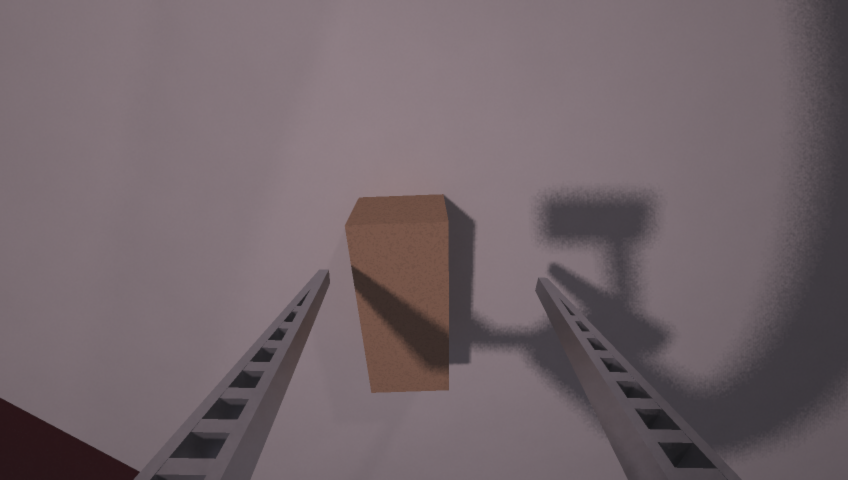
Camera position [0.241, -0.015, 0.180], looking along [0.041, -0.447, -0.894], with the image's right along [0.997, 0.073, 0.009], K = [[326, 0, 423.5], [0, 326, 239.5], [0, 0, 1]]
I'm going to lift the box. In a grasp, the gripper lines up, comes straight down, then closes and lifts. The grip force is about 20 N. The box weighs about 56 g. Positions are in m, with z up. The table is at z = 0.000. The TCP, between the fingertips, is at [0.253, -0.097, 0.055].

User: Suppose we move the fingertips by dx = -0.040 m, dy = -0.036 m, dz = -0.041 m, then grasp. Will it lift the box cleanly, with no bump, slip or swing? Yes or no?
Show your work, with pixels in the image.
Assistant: Open fingertips: [283, 286] and [439, 292]
Their height above the table: 0.014 m
Way in: a finger hits the box at [448, 324].
Answer: No

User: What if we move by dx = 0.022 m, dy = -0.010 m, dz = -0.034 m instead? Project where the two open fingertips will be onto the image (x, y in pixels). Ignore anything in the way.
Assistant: [384, 259] and [550, 266]

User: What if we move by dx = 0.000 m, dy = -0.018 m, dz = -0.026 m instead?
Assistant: [343, 277] and [514, 284]

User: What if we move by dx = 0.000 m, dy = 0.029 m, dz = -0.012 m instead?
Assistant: [332, 206] and [543, 215]

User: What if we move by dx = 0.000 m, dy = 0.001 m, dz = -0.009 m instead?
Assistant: [334, 265] and [531, 272]
